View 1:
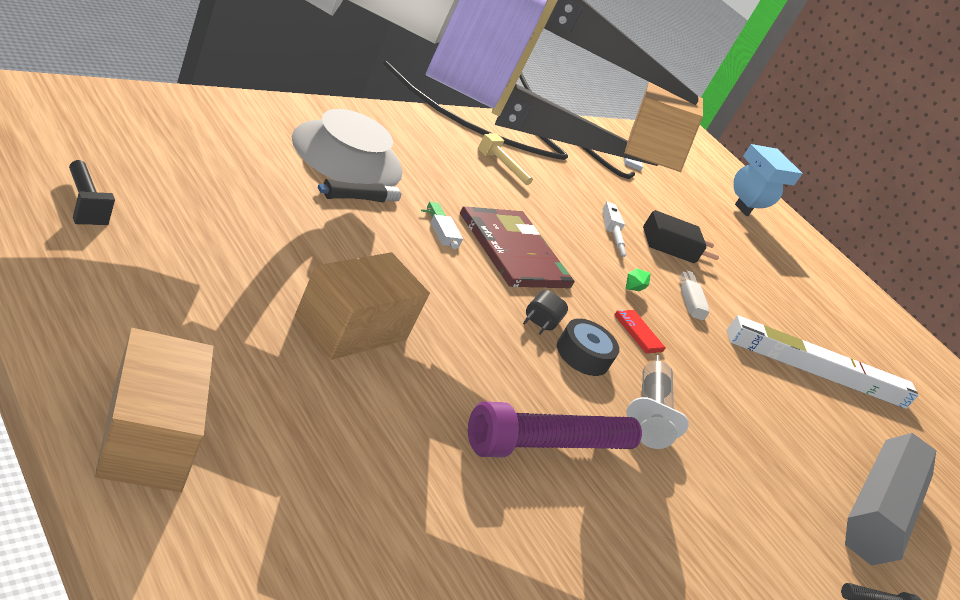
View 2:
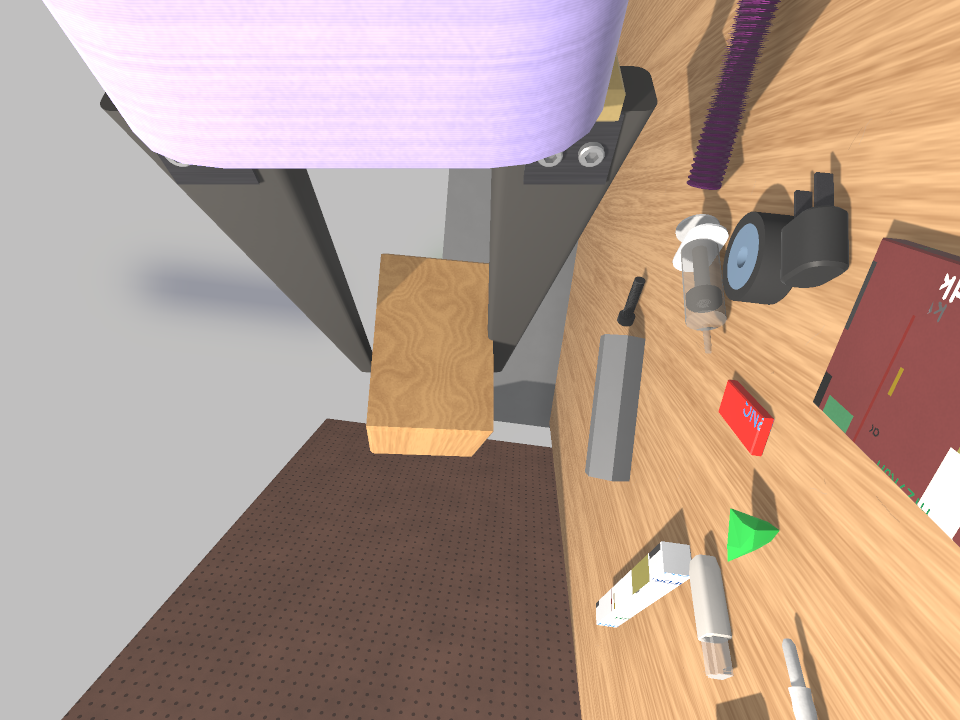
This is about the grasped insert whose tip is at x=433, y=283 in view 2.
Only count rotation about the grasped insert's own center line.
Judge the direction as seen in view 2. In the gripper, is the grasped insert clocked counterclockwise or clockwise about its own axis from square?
clockwise

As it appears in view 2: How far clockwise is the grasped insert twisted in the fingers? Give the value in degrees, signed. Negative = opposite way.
10
